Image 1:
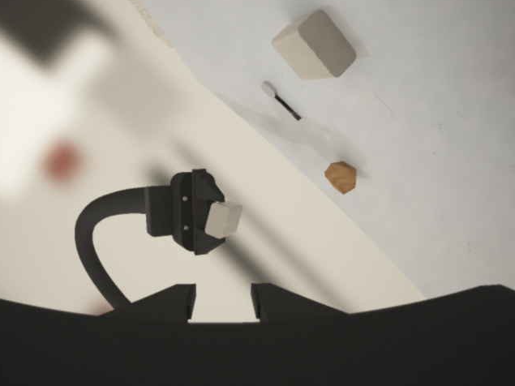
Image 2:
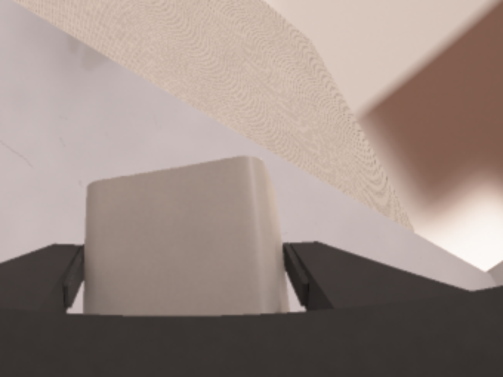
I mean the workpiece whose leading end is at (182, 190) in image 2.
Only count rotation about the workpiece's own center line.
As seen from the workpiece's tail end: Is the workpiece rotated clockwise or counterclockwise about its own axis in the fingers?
Counterclockwise
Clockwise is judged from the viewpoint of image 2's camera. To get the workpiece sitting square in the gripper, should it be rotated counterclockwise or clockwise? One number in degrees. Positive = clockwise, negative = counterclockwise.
16
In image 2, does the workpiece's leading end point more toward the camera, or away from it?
Away
